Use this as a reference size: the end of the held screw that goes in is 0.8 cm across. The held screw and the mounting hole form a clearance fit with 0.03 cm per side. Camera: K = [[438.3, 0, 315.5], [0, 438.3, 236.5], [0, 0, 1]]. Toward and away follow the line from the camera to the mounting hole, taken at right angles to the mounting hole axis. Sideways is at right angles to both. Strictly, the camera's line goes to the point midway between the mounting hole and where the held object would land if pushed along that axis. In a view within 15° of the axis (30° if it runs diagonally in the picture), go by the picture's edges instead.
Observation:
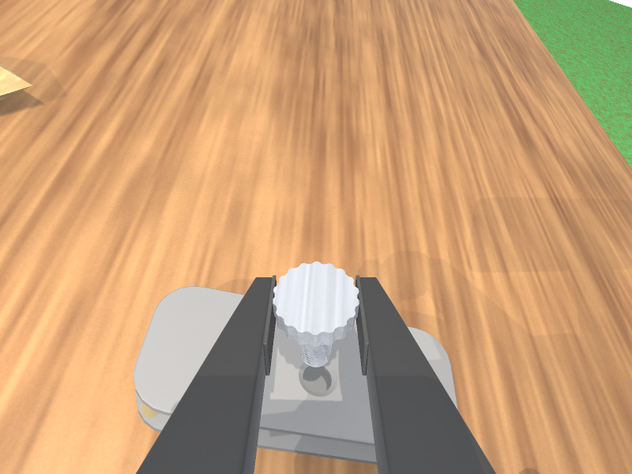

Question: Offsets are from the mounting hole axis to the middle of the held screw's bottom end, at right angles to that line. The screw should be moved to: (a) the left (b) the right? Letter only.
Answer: b
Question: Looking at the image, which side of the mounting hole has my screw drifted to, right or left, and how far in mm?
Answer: Left, 3.7 mm
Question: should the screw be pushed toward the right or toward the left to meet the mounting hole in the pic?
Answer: toward the right
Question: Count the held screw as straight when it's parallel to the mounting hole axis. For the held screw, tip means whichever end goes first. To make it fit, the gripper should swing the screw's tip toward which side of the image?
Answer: Left
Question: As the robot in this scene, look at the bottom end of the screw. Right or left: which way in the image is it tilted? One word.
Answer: right
